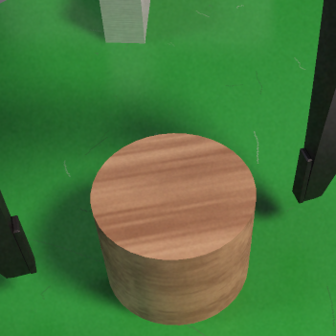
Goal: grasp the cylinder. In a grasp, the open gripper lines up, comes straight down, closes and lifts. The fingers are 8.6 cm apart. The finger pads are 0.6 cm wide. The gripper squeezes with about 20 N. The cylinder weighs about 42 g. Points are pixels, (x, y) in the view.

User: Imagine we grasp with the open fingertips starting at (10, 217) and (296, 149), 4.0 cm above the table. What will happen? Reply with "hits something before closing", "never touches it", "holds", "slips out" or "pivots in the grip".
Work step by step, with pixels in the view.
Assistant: Way in: clear.
Between the pads: nothing. They close 0.2 cm short of it.
Answer: never touches it
